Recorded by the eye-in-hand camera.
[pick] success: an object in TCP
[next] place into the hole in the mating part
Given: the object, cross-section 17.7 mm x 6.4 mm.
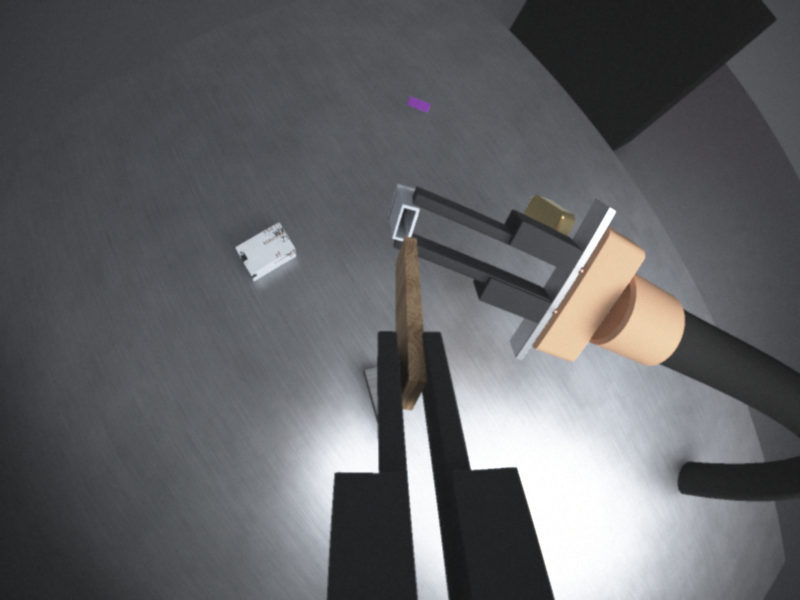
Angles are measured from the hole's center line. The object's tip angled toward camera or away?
toward
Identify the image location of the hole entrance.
(405, 224)
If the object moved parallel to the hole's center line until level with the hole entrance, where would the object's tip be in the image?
(402, 231)
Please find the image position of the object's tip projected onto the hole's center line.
(409, 242)
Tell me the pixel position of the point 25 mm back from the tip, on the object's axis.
(406, 279)
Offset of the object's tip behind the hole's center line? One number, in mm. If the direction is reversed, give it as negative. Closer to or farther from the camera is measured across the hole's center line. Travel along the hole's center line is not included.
4
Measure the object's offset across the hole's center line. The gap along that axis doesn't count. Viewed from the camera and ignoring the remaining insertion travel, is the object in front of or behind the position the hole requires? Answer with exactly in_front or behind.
behind
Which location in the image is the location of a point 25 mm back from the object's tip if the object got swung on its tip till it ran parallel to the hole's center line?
(409, 272)
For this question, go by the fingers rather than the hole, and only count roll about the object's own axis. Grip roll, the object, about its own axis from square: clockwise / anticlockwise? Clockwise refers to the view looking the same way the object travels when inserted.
clockwise
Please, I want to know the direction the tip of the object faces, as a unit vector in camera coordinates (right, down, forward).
[-0.01, -0.64, 0.77]
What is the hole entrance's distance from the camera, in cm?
23.4 cm
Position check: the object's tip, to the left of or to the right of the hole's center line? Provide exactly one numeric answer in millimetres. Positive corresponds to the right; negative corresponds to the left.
-2
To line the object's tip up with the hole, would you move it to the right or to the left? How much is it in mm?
2 mm right
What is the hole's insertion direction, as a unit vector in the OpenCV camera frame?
[-0.05, -0.51, 0.86]
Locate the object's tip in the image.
(405, 251)
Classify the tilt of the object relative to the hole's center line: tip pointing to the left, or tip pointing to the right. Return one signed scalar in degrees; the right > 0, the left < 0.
4
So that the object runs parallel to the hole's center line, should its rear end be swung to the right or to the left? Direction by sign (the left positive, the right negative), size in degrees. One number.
-4
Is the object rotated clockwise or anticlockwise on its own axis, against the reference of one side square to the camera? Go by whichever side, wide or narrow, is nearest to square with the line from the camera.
clockwise
